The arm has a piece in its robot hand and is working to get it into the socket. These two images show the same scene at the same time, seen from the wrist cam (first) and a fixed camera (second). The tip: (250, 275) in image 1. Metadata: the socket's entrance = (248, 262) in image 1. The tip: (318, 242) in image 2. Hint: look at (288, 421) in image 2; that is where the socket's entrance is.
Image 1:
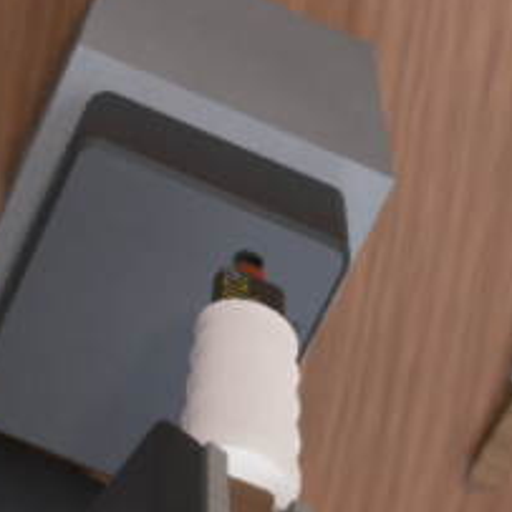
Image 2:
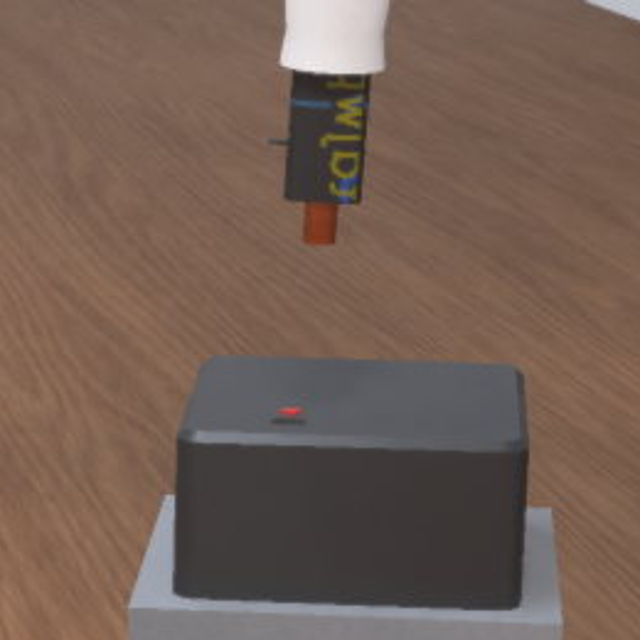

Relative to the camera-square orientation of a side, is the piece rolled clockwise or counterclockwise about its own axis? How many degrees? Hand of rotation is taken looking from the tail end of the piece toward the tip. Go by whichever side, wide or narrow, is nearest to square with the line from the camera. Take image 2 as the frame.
Unclear from this view: somewhere between 23° clockwise and 12° counterclockwise. A closer look or another angle would help.
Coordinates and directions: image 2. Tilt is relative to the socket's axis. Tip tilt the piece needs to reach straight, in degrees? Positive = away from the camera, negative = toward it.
-5°
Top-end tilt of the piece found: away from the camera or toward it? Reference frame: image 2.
The top end is tilted 5° toward the camera.
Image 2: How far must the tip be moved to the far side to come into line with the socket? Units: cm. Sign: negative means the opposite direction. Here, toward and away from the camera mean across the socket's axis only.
0.8
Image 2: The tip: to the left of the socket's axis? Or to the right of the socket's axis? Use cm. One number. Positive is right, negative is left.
0.3
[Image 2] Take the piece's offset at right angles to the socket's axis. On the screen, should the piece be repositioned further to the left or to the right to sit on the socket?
It should be repositioned further to the left.
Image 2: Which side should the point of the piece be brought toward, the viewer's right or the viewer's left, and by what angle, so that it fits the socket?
The viewer's right, 2°
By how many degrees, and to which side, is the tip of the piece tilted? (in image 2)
2° to the left
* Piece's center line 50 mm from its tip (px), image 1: (237, 478)
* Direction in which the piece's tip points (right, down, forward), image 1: [0.05, -0.20, 0.98]
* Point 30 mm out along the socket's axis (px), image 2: (298, 150)
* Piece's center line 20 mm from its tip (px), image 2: (332, 56)
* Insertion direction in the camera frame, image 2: [0.00, 0.95, 0.30]
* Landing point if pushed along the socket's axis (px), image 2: (311, 438)
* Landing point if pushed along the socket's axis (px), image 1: (252, 202)
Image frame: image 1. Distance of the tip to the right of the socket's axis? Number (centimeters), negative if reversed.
0.0
